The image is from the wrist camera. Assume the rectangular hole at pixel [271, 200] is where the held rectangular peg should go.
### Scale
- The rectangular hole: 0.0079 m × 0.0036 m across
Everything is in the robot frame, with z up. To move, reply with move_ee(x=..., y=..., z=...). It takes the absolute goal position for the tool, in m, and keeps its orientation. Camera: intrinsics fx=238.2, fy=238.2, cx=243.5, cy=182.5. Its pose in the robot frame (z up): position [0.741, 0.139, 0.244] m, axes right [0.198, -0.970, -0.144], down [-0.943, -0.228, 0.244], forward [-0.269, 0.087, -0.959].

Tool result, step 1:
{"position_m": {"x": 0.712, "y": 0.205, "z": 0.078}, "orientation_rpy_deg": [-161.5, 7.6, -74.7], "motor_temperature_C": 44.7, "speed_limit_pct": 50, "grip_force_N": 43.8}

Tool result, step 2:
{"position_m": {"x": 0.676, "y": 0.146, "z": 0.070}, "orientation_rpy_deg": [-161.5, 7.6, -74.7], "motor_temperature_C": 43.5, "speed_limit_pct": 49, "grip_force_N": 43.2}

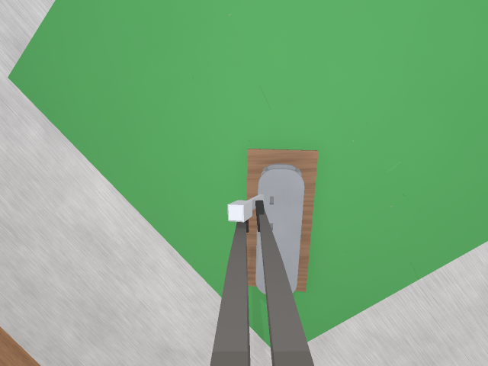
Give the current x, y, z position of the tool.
{"x": 0.676, "y": 0.146, "z": 0.070}
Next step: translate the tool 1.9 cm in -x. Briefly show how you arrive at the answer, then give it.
Now at {"x": 0.676, "y": 0.146, "z": 0.070}
Move by {"x": -0.019, "y": 0.000, "z": 0.000}
x: 0.676 - 0.019 = 0.657
y: 0.146 + 0.000 = 0.146
z: 0.070 + 0.000 = 0.070
Answer: move_ee(x=0.657, y=0.146, z=0.070)
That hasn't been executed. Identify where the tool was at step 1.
{"x": 0.712, "y": 0.205, "z": 0.078}
